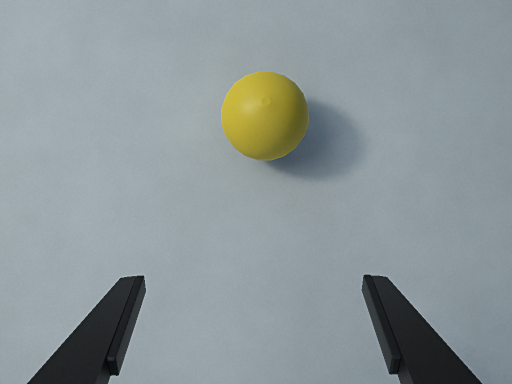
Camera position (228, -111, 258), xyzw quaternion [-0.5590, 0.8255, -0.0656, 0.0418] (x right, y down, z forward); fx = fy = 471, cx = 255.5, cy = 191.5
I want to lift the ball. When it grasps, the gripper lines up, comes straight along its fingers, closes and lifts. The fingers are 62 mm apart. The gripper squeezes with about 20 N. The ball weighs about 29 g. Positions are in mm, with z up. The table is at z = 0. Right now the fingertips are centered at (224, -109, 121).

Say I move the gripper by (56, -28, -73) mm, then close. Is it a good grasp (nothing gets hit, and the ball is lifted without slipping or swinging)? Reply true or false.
false
